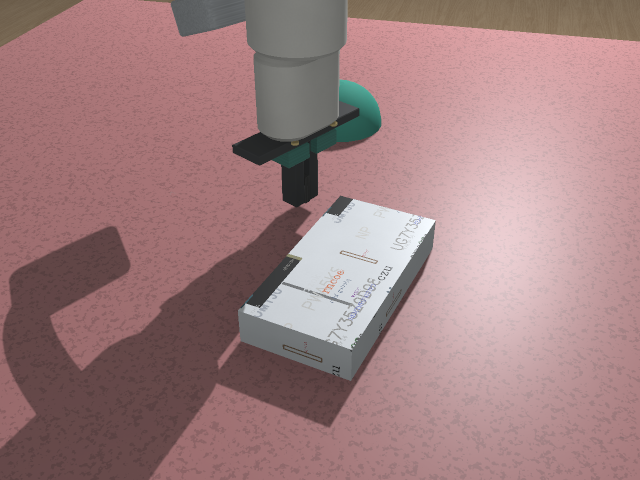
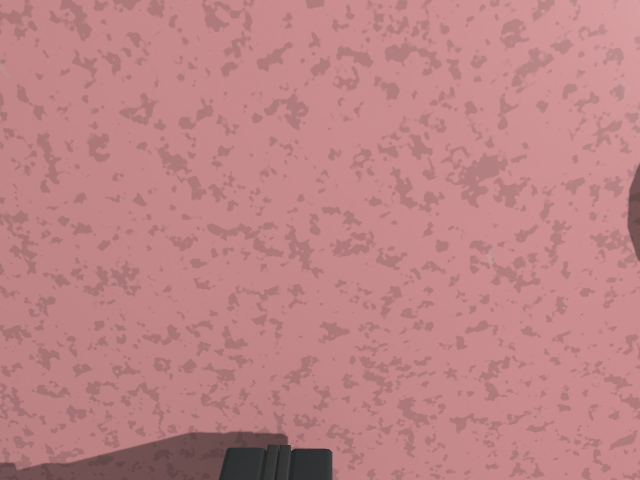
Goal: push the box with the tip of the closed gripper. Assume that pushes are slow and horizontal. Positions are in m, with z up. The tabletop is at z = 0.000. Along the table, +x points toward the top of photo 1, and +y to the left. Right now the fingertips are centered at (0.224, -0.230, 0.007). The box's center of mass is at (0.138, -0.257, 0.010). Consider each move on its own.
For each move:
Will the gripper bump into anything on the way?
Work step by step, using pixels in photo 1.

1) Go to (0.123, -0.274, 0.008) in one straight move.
Path of the gripper's tip: (300, 199) to (376, 297)
Height above the table: 0.007 m to 0.008 m
After 0.030 m, a finger hits the box at (336, 201).
Answer: Yes

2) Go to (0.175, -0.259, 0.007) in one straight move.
Path of the gripper's tip: (300, 199) to (346, 243)
Height above the table: 0.007 m to 0.007 m
After 0.028 m, a finger hits the box at (339, 198).
Answer: Yes
